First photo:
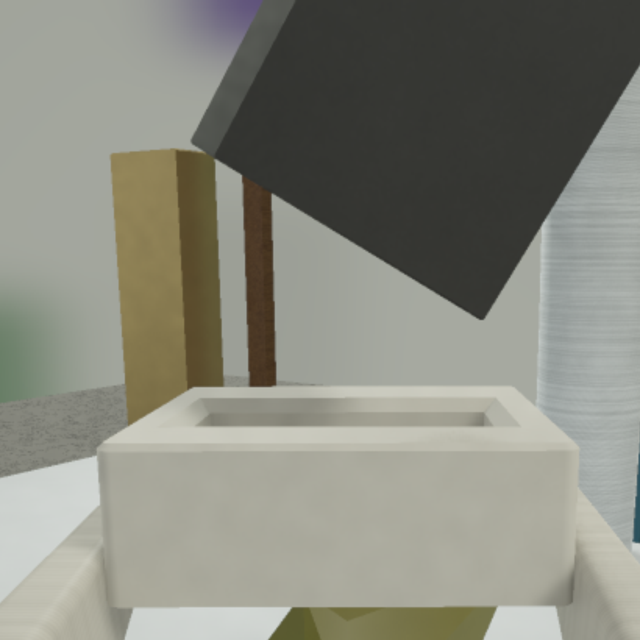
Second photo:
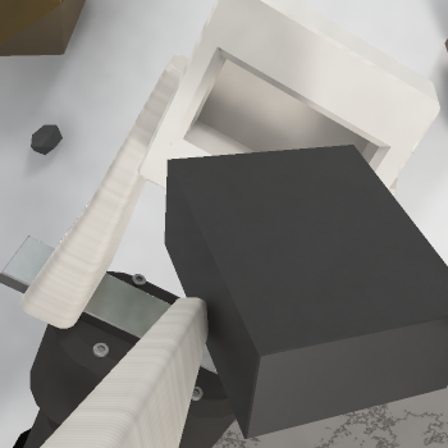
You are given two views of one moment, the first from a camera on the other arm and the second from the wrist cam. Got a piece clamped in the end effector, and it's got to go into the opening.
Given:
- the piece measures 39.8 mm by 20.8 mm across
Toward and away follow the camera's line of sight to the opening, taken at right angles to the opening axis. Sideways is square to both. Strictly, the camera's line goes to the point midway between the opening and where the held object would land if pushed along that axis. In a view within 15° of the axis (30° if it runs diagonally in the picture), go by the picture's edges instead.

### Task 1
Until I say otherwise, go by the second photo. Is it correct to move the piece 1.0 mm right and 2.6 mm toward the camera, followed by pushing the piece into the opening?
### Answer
No. Swing the piece's back end 30 deg left and 7 deg toward the camera, pivoting on its leading end. Roll it 22 deg clockwise, as seen from its back end. Then make that move, and push it straight in.

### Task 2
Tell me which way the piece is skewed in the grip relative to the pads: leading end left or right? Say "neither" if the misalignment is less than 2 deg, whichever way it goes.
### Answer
Left

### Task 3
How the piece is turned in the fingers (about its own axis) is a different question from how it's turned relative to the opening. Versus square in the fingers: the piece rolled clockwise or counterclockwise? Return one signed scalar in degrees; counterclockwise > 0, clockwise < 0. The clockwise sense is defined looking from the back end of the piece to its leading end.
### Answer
-13
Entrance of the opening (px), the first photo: [344, 410]
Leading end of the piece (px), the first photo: [336, 232]
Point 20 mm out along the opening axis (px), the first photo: [342, 264]
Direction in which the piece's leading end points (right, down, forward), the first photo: [-0.51, 0.84, 0.19]
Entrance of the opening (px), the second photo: [280, 145]
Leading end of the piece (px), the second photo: [259, 192]
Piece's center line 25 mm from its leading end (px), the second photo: [304, 269]
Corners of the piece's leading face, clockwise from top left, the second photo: [166, 158], [352, 143], [335, 220], [163, 242]
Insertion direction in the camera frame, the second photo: [0.03, -0.49, 0.87]
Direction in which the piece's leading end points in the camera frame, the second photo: [-0.41, -0.66, 0.63]
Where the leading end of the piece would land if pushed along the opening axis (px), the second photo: [272, 154]
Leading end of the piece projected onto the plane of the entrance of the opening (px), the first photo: [339, 413]

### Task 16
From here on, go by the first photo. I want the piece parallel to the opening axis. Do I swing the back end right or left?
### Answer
Left
